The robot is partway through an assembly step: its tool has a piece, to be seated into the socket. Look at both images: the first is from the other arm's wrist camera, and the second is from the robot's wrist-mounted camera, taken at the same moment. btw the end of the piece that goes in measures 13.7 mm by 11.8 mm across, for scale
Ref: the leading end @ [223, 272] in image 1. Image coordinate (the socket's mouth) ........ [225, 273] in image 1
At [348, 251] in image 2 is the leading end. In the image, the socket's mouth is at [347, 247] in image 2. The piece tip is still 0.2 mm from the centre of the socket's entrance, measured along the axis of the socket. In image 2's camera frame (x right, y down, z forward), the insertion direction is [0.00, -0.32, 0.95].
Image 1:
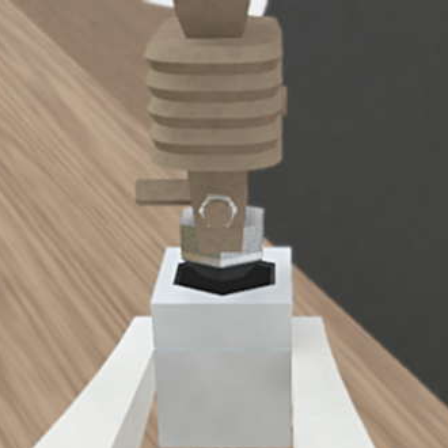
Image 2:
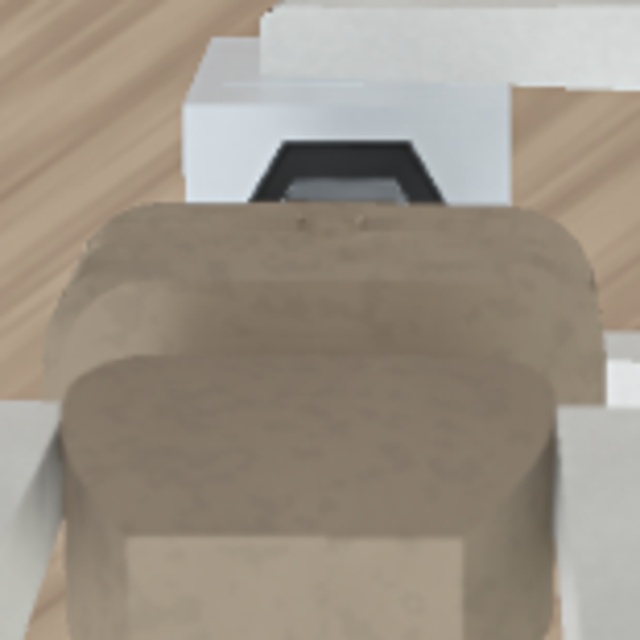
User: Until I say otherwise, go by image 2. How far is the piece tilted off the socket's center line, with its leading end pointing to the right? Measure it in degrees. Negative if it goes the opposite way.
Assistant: 0.0
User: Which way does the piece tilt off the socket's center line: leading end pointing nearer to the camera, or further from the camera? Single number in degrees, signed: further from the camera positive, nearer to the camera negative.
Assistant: 0.0
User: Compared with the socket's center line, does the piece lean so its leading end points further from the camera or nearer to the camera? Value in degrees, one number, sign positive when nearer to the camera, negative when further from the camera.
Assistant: 0.0
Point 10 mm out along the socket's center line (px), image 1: [223, 209]
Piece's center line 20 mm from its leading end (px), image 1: [220, 141]
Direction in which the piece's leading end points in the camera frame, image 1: [0.00, 0.90, 0.43]
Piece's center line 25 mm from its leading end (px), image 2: [332, 360]
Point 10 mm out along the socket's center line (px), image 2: [341, 287]
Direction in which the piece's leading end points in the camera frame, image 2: [0.00, -0.32, 0.95]
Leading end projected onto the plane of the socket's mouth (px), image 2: [348, 250]
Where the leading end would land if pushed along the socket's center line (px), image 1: [223, 273]
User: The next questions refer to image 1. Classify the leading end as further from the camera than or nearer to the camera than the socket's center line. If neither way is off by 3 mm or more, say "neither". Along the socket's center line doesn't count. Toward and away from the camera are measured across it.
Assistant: neither
